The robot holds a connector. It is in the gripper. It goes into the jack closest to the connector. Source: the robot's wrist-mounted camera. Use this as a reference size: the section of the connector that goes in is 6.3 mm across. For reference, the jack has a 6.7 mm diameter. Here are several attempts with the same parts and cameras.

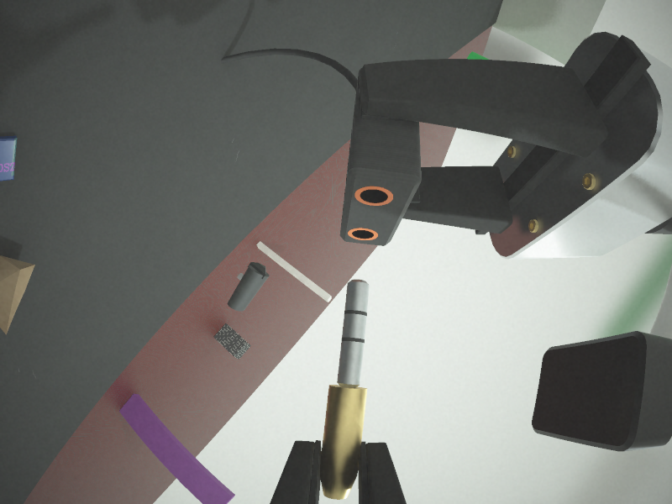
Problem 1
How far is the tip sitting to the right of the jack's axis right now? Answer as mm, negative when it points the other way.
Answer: -0.1

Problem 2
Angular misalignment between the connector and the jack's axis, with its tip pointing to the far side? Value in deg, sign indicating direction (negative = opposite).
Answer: -0.1

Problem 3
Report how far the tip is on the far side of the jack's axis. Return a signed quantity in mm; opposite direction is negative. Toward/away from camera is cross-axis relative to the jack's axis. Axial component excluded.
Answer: 0.0

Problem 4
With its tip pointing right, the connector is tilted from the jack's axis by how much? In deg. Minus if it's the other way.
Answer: 0.0

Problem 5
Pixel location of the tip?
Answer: [358, 281]

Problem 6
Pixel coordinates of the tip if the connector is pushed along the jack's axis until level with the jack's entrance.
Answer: [362, 234]

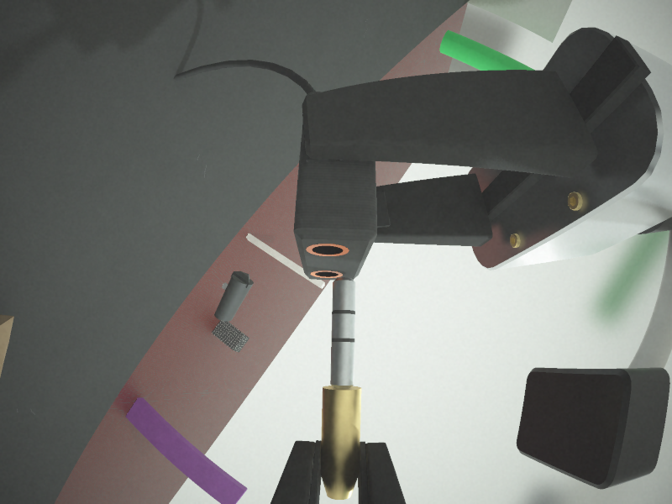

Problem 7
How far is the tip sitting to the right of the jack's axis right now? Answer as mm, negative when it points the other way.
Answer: 5.0

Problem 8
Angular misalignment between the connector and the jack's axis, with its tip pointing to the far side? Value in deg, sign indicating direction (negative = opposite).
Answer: 0.0

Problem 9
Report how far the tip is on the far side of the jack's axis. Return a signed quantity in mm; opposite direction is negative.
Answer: -1.1

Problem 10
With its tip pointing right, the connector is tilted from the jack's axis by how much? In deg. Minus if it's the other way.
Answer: 0.0

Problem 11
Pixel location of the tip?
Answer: [344, 279]

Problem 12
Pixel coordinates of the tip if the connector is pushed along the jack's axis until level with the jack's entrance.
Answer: [344, 273]

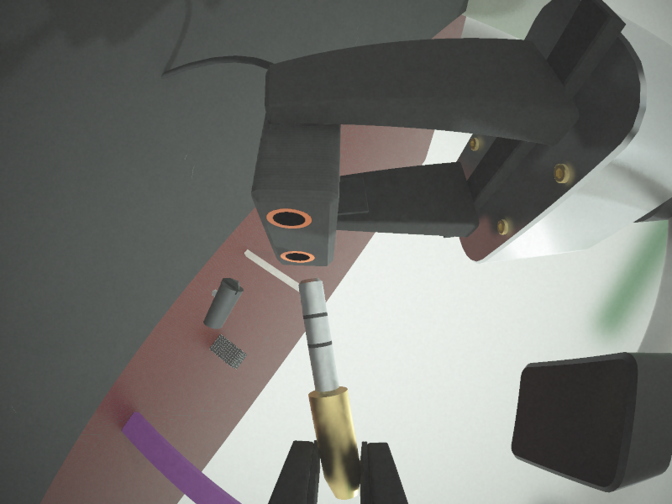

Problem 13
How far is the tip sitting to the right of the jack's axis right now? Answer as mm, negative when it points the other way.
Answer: 3.6

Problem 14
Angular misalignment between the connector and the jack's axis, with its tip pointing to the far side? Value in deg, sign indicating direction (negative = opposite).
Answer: -8.9

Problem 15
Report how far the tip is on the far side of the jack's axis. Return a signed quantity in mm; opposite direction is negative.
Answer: -0.7

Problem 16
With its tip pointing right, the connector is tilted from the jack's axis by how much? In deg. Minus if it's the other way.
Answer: -11.5

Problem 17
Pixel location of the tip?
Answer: [309, 279]

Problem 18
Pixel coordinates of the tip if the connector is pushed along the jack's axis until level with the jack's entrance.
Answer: [310, 256]

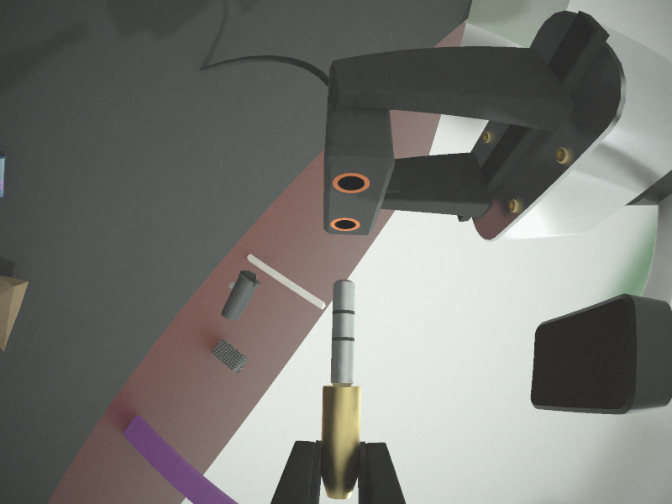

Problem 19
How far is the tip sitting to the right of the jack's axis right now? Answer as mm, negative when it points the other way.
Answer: 0.0

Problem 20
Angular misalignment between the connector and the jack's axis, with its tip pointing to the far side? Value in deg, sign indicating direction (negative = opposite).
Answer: 0.1

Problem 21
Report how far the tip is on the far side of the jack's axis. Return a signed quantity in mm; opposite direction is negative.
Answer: 0.0

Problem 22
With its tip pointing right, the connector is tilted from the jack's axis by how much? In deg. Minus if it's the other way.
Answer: 0.0

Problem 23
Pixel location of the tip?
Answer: [344, 281]

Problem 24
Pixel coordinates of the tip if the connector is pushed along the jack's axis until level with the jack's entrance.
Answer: [345, 224]

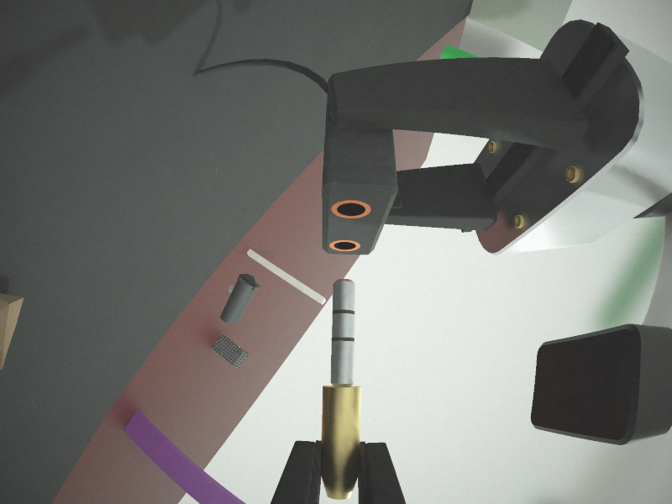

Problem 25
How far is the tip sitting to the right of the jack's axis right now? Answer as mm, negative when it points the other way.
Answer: 0.0

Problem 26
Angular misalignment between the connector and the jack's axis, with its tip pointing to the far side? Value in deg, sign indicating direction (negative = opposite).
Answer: 0.0

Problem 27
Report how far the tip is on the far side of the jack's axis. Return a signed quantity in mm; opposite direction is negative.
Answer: 0.0

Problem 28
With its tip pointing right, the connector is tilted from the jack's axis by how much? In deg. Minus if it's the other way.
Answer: 0.0

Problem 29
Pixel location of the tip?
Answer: [344, 280]

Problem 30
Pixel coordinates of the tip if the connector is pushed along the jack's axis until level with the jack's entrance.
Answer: [344, 245]

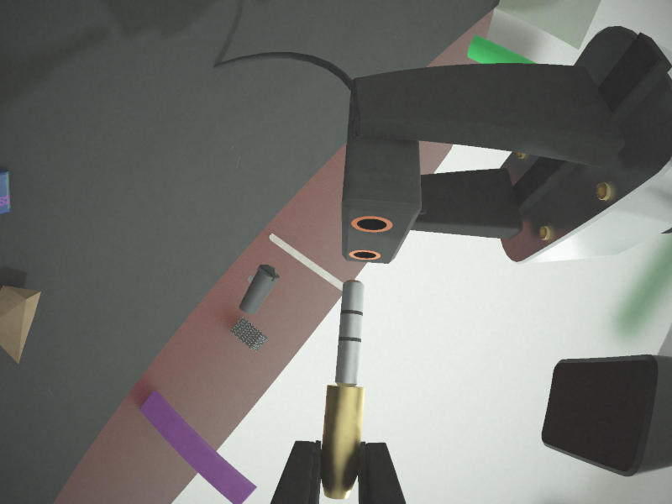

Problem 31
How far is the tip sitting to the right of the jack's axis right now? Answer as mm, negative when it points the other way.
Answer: -2.7

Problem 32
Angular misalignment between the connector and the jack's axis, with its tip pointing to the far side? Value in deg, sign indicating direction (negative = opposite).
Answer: 4.0

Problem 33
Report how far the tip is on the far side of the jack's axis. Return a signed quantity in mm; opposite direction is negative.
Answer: 2.7

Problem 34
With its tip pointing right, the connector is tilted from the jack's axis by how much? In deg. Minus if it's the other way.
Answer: -0.1

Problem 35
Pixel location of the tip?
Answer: [353, 281]

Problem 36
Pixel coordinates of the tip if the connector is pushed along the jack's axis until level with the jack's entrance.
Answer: [355, 257]

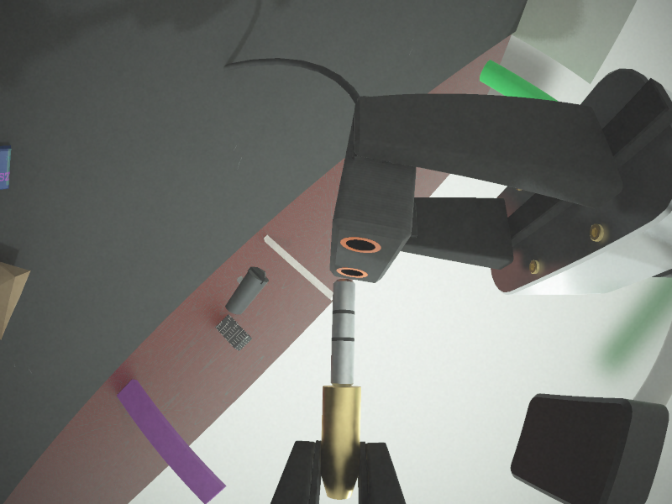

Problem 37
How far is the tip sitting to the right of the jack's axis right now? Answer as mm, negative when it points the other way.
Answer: -1.8

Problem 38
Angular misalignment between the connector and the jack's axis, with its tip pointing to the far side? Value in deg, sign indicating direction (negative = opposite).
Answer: 0.9

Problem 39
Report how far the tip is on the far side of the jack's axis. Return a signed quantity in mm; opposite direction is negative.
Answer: -0.4

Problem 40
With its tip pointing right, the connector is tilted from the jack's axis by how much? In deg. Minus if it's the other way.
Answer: -8.4

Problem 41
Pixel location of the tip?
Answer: [344, 280]

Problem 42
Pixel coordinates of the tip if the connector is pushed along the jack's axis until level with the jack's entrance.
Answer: [345, 271]

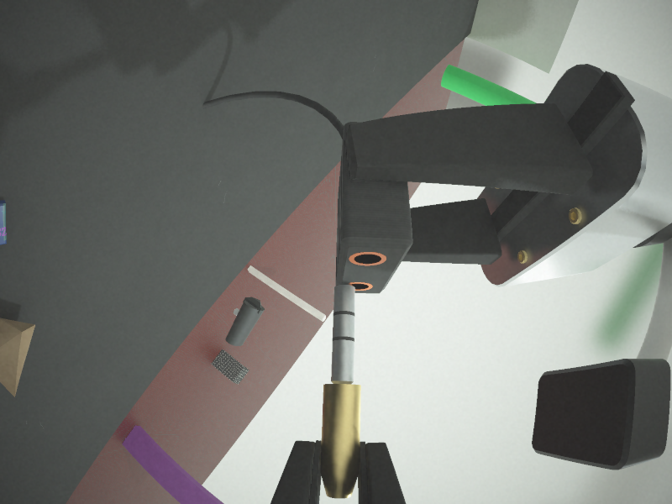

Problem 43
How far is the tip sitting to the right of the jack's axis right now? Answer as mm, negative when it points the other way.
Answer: -4.1

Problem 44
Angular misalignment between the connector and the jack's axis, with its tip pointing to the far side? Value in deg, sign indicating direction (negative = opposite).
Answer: 3.8

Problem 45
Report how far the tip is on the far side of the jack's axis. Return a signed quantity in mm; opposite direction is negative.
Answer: -2.1

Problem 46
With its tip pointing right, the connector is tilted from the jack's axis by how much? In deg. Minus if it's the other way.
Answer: 0.0

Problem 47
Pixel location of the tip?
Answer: [344, 285]

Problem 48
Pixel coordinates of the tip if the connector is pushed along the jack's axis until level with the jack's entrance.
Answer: [344, 284]
